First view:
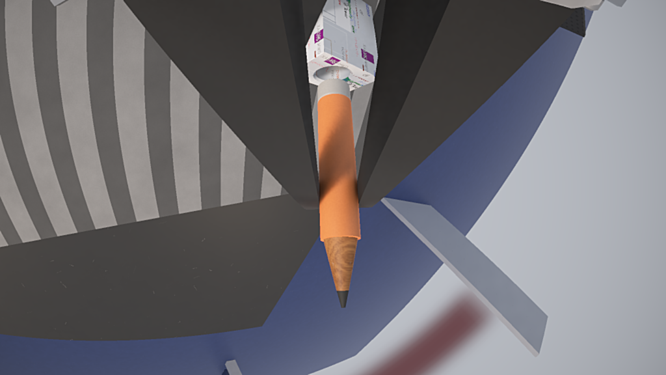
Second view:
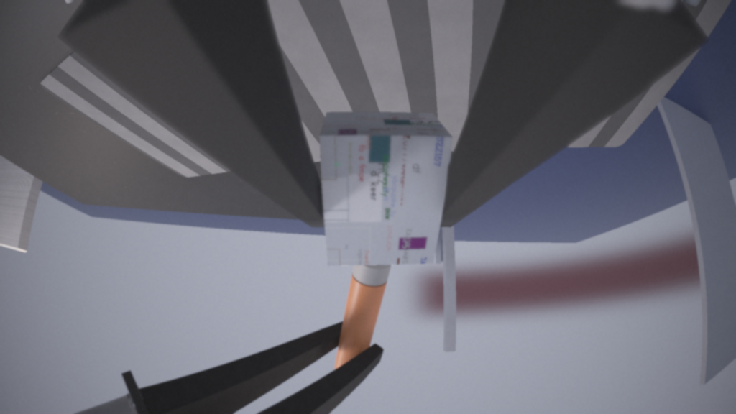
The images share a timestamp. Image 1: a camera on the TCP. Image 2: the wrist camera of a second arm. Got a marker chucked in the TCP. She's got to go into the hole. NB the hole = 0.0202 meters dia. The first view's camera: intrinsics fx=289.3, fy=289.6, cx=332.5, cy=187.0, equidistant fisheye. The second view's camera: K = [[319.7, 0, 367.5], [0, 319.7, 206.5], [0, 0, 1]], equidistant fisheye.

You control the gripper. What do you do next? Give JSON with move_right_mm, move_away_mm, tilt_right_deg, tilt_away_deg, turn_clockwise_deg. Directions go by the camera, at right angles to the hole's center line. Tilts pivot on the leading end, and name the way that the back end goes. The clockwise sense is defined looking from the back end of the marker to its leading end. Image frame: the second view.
{"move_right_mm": 0.3, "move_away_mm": 0.4, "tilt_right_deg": 9, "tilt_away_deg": 11, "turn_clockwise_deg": 0}
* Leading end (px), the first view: (333,87)
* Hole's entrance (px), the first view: (333,75)
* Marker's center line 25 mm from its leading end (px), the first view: (335,124)
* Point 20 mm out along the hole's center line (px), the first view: (334,107)
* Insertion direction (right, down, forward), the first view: [-0.04, -0.99, 0.09]
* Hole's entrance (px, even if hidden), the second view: (375,243)
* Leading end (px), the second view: (374,257)
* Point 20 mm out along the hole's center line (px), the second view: (374,274)
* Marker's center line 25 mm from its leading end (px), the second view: (365,297)
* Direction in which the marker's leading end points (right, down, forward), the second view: [0.18, -0.92, -0.36]
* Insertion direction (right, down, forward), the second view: [0.01, -0.85, -0.53]
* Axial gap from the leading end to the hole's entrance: 8 mm
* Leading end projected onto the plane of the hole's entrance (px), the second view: (374,243)
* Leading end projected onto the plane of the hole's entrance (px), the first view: (333,74)
